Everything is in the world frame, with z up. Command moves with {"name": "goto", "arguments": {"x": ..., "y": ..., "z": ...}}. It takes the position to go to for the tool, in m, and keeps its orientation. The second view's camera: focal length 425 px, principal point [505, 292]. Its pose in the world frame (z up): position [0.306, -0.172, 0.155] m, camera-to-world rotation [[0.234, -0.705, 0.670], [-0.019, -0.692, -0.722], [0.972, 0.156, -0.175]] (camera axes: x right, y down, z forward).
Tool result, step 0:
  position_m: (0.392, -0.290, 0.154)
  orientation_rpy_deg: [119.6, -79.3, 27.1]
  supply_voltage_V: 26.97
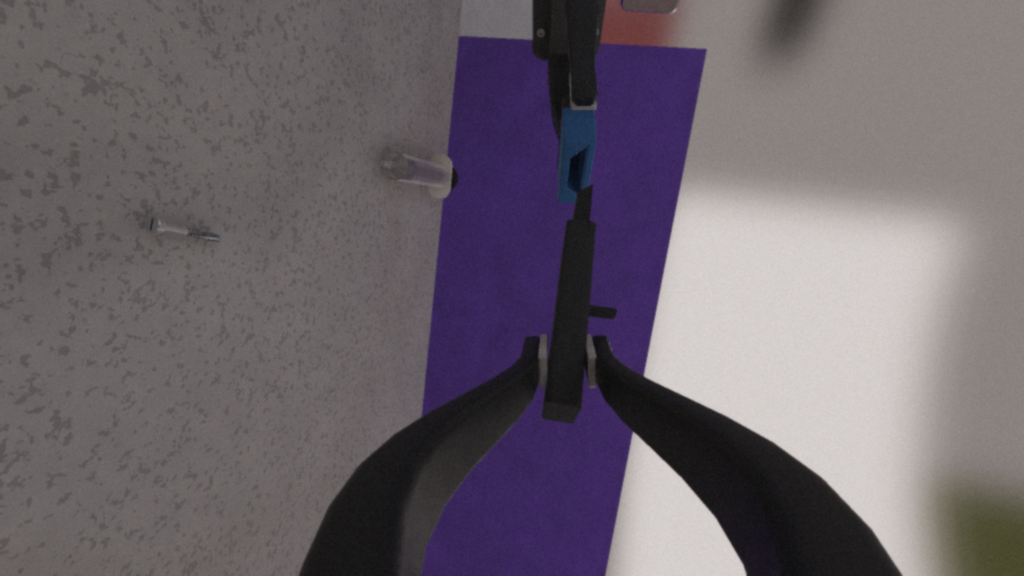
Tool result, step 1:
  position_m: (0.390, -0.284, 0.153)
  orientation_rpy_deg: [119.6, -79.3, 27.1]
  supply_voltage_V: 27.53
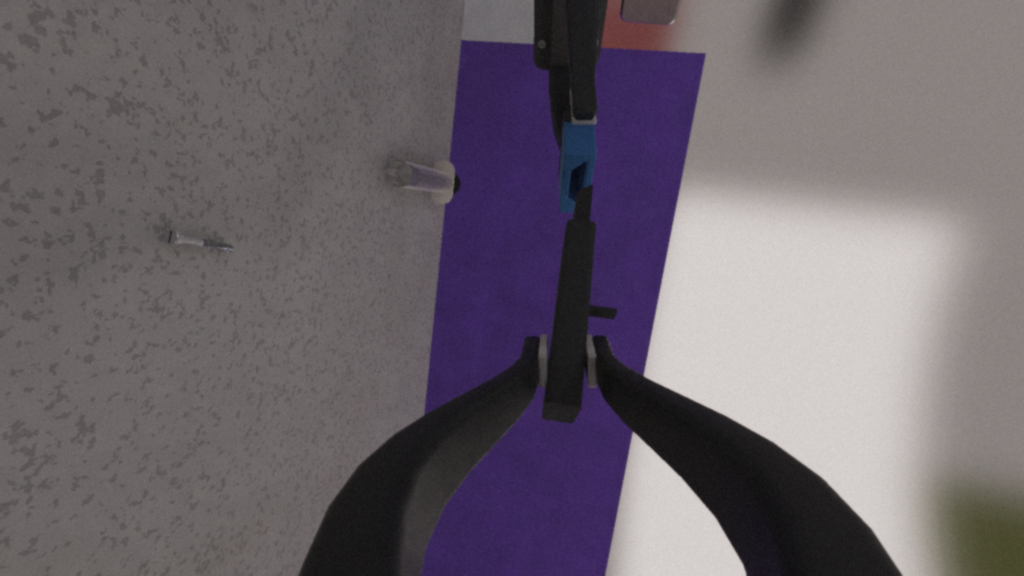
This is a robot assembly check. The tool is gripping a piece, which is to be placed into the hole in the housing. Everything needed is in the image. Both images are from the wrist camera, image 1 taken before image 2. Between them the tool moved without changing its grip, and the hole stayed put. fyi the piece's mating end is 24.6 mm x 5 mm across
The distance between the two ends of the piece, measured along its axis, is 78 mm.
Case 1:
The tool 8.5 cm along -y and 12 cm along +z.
{"name": "goto", "arguments": {"x": 0.390, "y": -0.369, "z": 0.273}}

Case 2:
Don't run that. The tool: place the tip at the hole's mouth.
{"name": "goto", "arguments": {"x": 0.406, "y": -0.286, "z": 0.149}}
